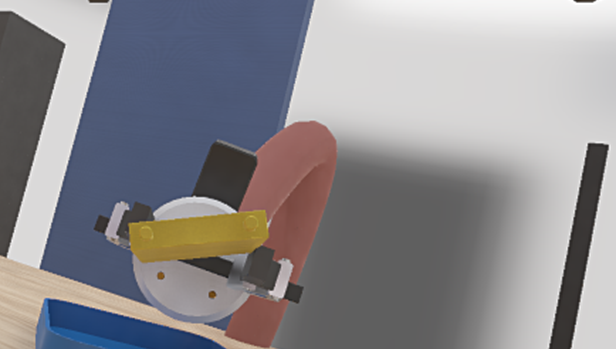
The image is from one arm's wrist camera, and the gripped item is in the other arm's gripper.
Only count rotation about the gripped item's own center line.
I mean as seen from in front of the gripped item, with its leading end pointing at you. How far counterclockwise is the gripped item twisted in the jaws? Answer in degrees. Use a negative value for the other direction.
+25

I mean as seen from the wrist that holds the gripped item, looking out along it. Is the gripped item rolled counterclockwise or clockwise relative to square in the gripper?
Clockwise

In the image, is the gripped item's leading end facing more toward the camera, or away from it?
Toward

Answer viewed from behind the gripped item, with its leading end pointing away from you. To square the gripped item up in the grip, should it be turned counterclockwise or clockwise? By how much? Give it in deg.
Counterclockwise, 25°

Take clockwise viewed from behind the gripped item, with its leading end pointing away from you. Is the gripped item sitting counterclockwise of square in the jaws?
No
